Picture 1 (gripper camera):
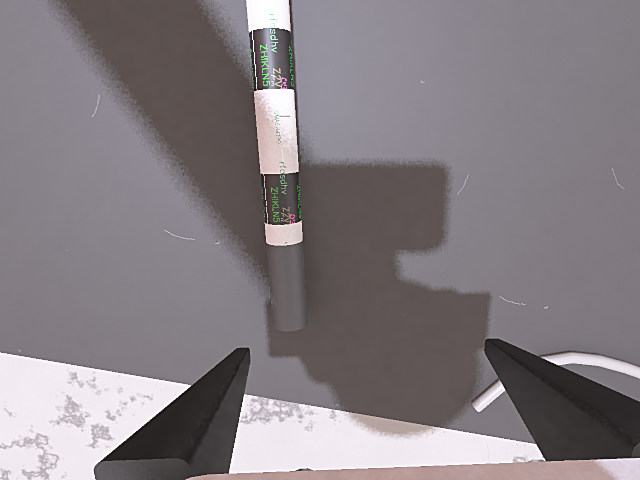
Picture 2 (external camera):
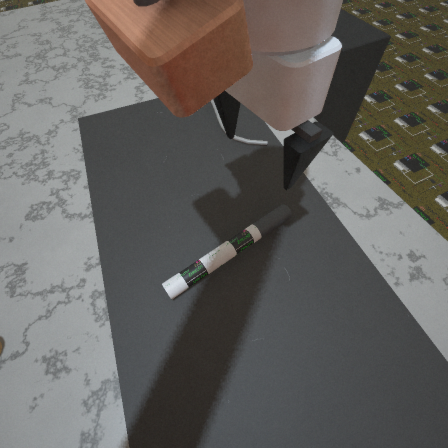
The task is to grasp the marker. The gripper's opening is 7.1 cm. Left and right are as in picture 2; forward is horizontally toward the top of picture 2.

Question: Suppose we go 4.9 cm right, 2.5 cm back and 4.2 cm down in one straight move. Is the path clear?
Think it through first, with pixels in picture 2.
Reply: Path of the gripper's tip: [257, 160] to [308, 212]
Height above the table: 6.9 cm to 2.7 cm
Nothing is in the way.
Answer: Yes
